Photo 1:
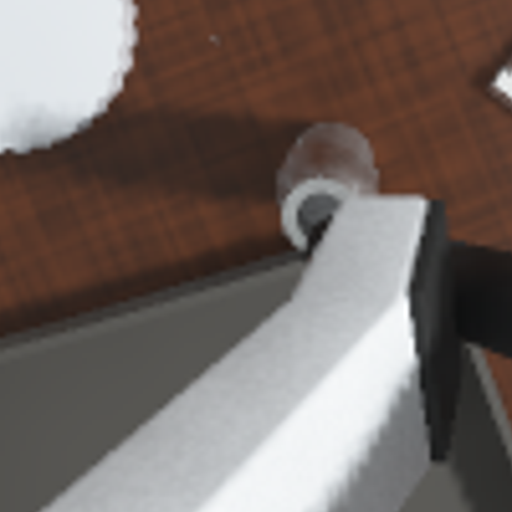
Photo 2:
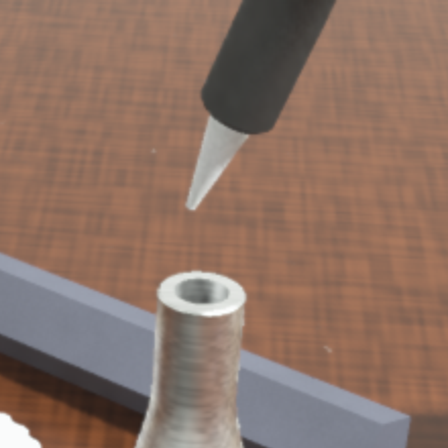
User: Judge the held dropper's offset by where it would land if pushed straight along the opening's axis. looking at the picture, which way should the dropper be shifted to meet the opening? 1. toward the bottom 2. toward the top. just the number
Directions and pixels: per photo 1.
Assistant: 2
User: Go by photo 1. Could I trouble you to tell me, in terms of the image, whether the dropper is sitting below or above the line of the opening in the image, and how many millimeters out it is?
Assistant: Below, 2 mm
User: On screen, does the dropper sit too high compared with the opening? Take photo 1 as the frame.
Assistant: No
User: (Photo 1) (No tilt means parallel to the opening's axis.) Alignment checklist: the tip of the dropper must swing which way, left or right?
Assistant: right
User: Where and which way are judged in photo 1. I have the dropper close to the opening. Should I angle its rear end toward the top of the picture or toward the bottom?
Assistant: Bottom
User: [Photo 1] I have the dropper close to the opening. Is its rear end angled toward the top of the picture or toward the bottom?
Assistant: Top
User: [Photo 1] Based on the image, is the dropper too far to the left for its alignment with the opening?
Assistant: Yes
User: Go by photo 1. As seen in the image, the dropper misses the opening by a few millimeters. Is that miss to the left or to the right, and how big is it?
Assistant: To the left, 2 mm
